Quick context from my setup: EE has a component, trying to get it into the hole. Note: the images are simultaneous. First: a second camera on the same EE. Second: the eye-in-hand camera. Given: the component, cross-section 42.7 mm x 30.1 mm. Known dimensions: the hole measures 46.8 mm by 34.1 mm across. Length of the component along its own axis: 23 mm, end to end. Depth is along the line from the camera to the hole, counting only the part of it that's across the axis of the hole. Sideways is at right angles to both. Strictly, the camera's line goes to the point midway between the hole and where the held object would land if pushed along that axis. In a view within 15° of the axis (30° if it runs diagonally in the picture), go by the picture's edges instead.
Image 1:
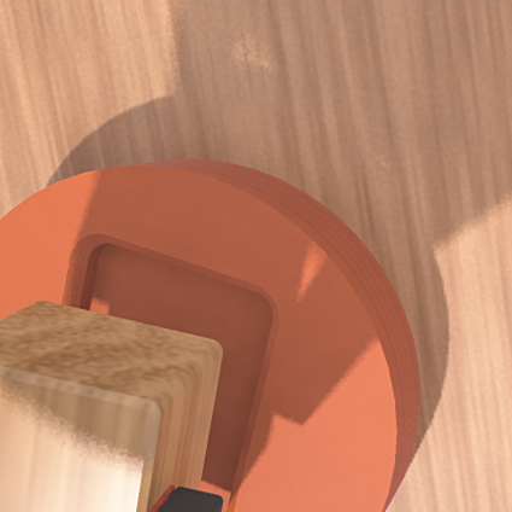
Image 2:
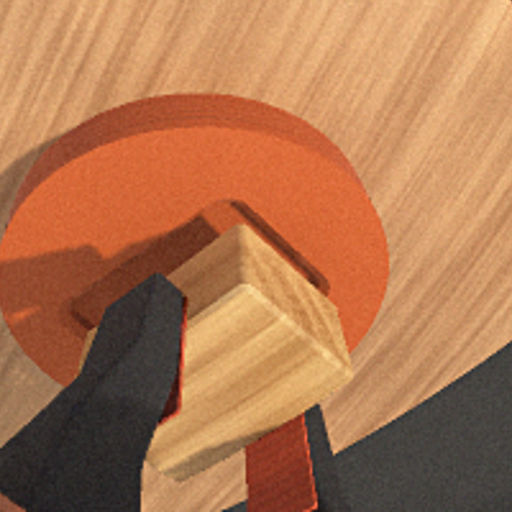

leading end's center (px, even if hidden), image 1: (113, 440)
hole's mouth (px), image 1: (150, 397)
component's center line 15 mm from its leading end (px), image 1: (60, 491)
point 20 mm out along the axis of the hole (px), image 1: (69, 448)
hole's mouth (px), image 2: (193, 306)
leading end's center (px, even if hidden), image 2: (210, 324)
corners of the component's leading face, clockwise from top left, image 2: (90, 333), (240, 223), (333, 307), (183, 408)
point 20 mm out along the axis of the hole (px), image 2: (199, 371)
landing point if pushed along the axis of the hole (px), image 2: (207, 297)
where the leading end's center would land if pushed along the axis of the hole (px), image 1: (146, 418)
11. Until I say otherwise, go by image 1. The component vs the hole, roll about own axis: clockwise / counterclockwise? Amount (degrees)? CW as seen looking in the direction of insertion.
counterclockwise, 2.4°
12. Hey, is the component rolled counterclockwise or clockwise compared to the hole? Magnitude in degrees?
counterclockwise, 2.4°
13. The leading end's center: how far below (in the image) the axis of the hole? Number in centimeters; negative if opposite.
0.3
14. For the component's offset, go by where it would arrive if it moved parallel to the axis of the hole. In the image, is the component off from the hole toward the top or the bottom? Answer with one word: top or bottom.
bottom
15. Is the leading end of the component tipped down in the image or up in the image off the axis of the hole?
up
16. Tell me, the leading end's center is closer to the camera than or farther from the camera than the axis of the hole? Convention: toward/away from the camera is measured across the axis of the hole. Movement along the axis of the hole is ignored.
farther
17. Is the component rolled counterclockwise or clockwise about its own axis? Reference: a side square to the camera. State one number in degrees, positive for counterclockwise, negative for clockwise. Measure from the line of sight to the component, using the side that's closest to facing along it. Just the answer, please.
33.2
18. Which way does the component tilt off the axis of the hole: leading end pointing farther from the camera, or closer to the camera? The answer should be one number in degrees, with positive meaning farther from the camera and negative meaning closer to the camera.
4.4
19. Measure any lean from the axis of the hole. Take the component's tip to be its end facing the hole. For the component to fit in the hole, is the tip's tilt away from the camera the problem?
Yes
